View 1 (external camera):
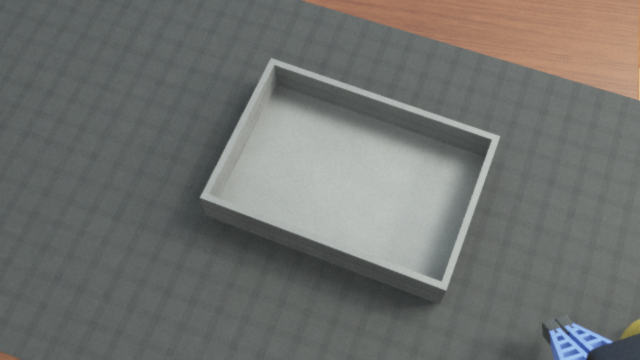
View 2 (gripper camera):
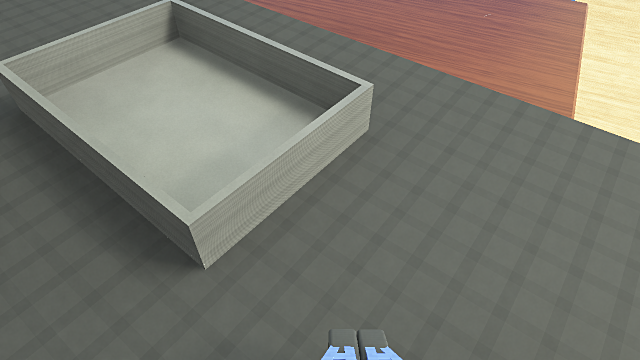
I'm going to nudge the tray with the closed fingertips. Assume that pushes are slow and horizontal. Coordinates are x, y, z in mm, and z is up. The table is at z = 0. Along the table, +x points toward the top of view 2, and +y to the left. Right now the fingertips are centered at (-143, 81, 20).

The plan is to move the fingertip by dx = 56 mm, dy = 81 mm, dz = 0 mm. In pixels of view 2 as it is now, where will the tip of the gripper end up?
(131, 193)

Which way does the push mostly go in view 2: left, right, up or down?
left

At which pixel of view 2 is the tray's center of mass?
(186, 106)

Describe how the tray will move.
It slides, and turns clockwise by about 15° (seen from above).
